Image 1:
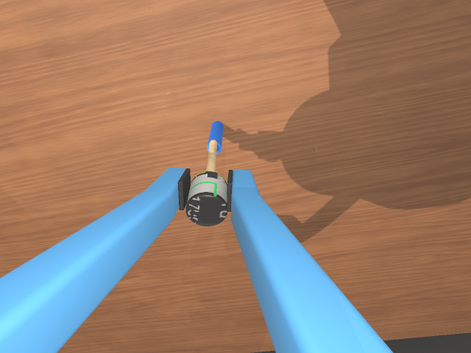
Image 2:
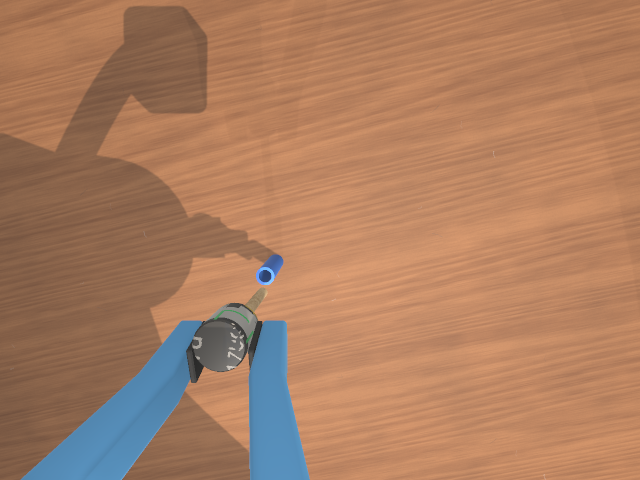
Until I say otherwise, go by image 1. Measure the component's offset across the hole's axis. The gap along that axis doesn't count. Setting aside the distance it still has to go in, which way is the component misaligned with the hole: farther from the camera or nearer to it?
Nearer

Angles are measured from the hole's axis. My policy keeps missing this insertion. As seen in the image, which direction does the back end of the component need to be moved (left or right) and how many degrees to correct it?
Left, 2 degrees
